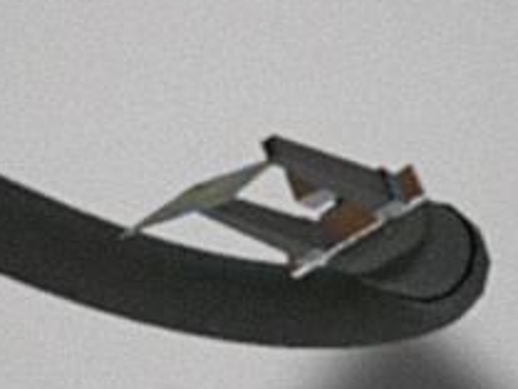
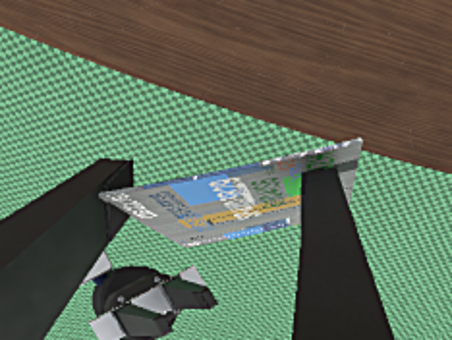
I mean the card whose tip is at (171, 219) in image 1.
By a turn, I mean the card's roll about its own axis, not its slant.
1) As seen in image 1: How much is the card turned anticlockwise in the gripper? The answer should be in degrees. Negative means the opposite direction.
-14

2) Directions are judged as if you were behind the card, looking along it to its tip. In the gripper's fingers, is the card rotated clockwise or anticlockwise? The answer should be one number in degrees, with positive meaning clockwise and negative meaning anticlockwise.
-14

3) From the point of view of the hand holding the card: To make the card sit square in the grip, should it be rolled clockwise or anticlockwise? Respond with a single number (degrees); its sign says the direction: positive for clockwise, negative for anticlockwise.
14
